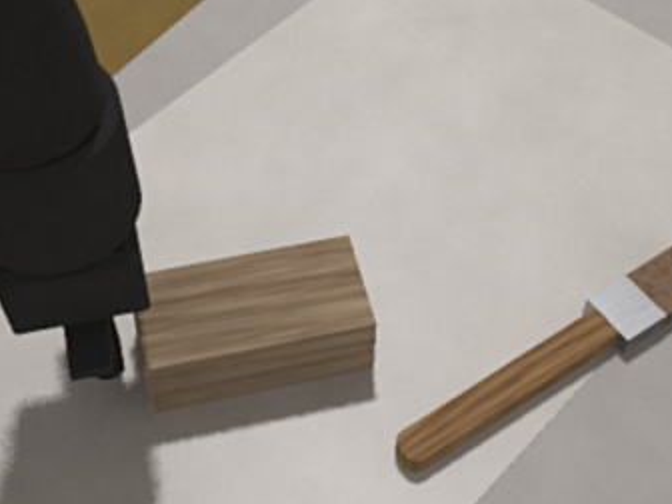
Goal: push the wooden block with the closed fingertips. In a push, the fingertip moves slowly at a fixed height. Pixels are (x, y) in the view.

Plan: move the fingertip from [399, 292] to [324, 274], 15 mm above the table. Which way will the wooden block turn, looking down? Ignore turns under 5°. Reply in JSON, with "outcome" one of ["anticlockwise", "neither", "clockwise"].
{"outcome": "anticlockwise"}
